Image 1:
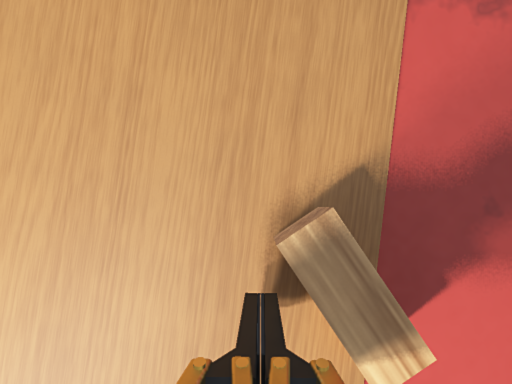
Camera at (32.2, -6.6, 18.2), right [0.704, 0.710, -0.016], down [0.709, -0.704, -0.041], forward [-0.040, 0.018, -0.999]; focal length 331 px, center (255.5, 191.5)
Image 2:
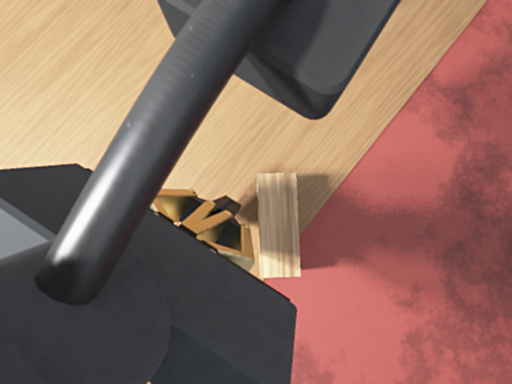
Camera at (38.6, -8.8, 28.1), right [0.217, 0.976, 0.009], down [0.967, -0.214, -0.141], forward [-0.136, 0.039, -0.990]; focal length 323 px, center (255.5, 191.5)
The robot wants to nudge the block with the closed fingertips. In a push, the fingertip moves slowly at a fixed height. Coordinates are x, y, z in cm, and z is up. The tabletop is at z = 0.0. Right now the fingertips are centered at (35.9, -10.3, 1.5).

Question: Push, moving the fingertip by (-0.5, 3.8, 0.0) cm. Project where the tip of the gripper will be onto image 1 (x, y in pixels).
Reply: (308, 249)

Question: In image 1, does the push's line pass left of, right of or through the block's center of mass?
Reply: Left of it

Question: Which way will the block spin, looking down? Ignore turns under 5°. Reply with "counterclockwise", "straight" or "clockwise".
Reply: clockwise

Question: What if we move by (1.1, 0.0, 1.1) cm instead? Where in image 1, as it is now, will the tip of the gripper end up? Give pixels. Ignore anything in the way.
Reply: (277, 334)
